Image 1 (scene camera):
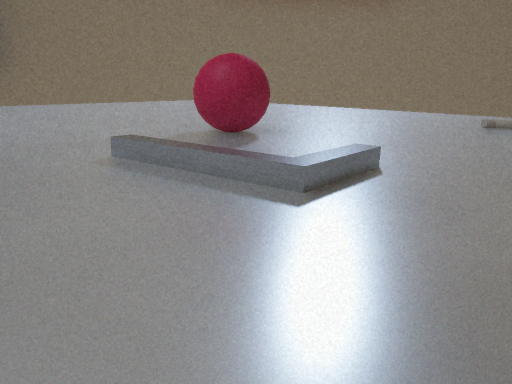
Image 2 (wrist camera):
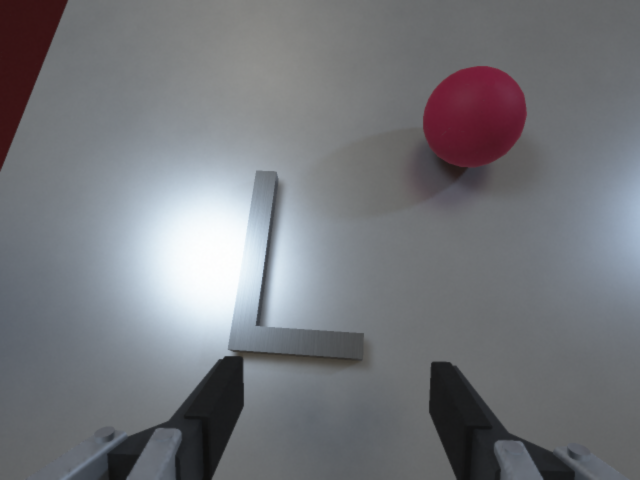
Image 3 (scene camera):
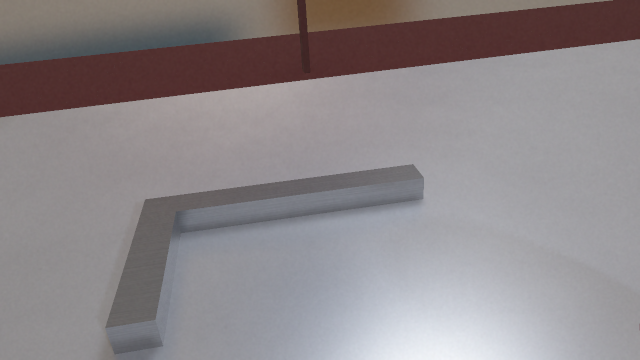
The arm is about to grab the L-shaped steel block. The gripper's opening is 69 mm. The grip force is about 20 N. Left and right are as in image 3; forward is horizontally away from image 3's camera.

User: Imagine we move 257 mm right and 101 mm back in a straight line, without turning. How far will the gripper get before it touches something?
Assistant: All the way
